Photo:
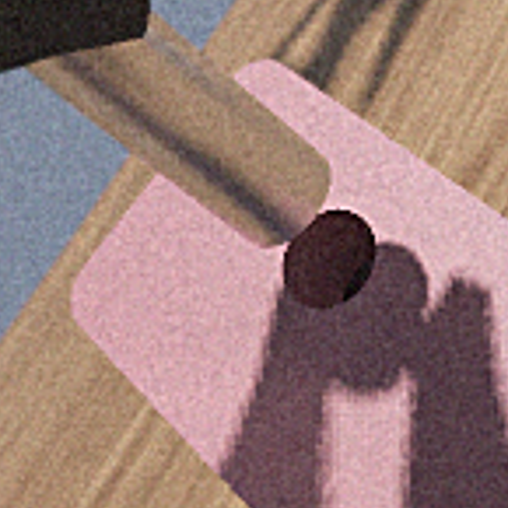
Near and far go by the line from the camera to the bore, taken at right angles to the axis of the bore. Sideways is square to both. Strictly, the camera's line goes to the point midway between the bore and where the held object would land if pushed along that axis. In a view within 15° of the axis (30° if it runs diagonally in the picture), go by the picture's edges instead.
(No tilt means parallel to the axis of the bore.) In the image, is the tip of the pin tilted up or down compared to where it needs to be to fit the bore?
down
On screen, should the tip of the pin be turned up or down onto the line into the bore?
up
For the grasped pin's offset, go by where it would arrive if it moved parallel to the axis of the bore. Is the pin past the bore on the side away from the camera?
No
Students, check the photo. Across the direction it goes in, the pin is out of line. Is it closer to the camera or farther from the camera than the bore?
Closer
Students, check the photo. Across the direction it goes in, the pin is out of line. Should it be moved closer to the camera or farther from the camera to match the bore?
Farther
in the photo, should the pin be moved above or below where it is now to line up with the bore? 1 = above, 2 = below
2
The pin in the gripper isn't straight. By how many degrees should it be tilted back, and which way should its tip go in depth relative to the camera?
17.0°, tip away from the camera
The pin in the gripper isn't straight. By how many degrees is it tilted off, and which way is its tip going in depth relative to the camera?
17.0°, tip toward the camera
